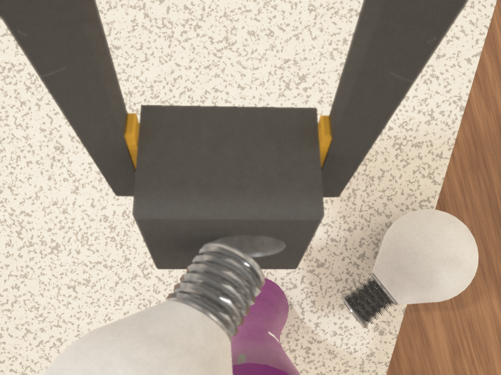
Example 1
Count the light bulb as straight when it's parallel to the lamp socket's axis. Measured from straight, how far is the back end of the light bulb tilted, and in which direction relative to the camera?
17°, toward the camera
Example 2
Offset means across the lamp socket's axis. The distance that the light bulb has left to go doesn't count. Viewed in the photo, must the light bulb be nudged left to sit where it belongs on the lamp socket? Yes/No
No
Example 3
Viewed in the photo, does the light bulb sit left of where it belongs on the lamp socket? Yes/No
Yes
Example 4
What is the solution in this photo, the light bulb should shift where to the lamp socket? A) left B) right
B
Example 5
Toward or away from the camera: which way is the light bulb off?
Toward the camera
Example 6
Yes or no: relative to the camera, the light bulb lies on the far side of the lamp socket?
No
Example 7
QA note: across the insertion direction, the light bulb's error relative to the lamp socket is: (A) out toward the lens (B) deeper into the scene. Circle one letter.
A
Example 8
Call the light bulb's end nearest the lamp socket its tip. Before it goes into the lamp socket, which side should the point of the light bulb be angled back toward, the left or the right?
It should be angled back toward the left.
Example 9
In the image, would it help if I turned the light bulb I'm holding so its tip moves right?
No
